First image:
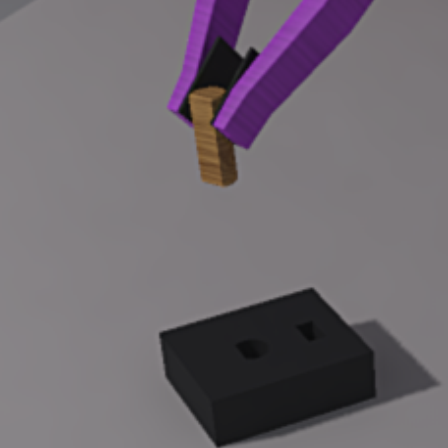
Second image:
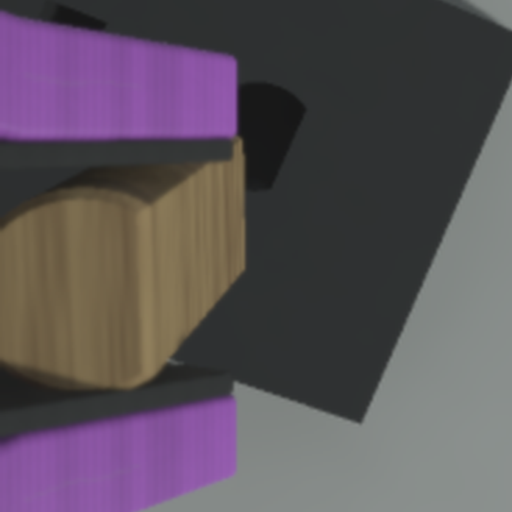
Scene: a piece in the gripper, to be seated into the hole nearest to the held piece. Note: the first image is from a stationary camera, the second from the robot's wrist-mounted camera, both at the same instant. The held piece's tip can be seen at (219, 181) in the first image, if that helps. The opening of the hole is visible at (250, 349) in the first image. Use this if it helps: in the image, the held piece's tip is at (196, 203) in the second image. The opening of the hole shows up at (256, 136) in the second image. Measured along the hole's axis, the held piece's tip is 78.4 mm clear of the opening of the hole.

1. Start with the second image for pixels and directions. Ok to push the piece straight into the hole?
No. Swing the piece's tail end 2° to the right and 5° toward the top of the picture, pivoting on its tip. Roll it 23° clockwise, as seen from its tail end. Move the piece 5 mm to the left and 2 mm toward the top of the picture. Then guide it straight in.
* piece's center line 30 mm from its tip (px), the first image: (209, 106)
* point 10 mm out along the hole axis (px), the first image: (248, 328)
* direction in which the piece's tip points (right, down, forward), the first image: [0.11, 0.83, 0.55]
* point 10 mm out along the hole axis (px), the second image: (246, 140)
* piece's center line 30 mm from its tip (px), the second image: (103, 278)
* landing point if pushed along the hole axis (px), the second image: (292, 149)
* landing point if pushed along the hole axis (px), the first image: (239, 352)
